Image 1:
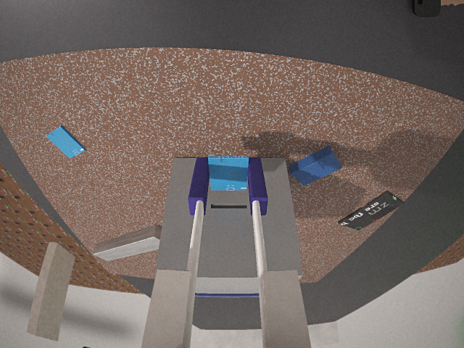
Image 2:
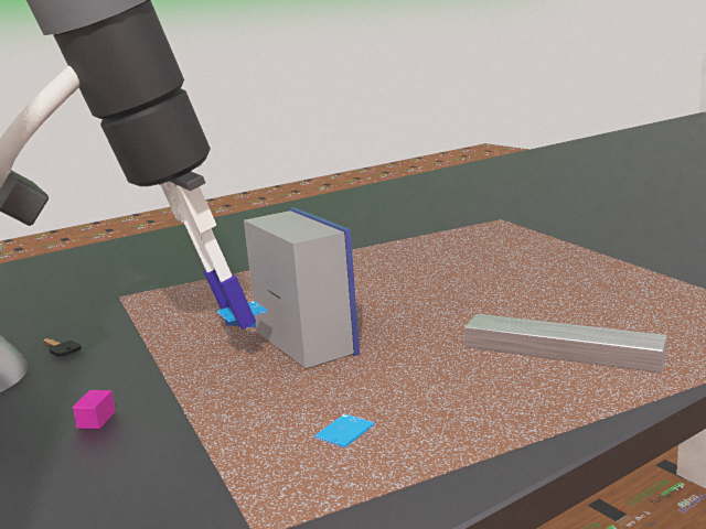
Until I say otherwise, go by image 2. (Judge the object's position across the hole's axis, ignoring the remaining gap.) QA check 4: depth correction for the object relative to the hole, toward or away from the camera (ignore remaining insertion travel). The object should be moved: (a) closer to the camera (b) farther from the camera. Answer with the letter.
a

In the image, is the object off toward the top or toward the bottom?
Bottom

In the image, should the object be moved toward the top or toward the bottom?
Top

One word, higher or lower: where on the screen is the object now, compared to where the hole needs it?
lower
